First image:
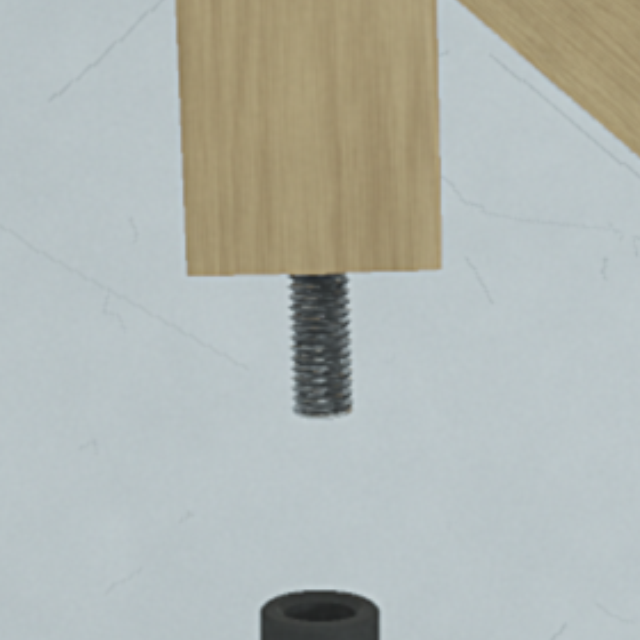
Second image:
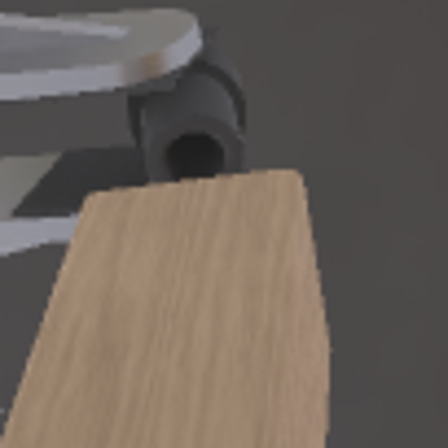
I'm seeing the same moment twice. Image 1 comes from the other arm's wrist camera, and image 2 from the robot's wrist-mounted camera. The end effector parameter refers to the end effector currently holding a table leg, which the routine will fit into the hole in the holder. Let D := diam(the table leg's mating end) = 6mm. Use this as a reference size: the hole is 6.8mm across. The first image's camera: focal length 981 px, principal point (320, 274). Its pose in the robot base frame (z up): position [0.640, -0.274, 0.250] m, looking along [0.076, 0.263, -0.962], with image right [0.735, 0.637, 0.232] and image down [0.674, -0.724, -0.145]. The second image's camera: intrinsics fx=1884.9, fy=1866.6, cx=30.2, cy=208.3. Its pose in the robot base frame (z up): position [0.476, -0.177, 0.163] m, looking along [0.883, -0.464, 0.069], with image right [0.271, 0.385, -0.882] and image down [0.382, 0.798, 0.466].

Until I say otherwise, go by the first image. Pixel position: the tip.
(322, 411)
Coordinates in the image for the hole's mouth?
(320, 606)
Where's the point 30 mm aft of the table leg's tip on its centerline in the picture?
(313, 88)
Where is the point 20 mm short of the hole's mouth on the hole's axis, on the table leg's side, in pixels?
(320, 390)
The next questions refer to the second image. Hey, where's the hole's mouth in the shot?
(195, 161)
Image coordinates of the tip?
(218, 222)
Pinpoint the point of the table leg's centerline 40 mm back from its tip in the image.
(184, 404)
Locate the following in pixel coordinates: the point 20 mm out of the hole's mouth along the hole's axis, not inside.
(206, 230)
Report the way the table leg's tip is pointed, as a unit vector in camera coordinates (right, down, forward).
[0.16, -0.38, 0.91]
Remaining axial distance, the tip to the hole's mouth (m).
0.018 m
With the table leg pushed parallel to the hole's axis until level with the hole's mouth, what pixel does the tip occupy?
(207, 161)
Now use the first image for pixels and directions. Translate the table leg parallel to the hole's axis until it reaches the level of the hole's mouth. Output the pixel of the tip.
(322, 602)
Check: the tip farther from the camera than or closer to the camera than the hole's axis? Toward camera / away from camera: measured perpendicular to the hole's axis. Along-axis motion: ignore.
Farther
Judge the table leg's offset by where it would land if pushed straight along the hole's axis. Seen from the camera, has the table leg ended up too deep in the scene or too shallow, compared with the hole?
Too deep
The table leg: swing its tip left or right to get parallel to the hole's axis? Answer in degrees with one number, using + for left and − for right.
1.7
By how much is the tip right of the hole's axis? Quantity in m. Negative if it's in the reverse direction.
0.000
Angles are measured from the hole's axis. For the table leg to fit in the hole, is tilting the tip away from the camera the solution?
No
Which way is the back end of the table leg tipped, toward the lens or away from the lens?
Toward the lens
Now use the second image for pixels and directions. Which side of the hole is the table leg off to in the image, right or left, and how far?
Right, 1 mm
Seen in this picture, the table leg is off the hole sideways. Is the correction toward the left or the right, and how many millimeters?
Toward the left, 1 mm
